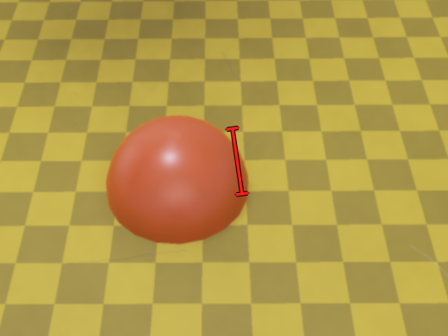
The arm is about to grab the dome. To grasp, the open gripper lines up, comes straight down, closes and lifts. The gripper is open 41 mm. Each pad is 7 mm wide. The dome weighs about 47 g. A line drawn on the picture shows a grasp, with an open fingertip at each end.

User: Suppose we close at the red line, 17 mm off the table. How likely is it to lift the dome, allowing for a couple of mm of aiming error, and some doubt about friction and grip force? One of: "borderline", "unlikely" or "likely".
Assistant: unlikely
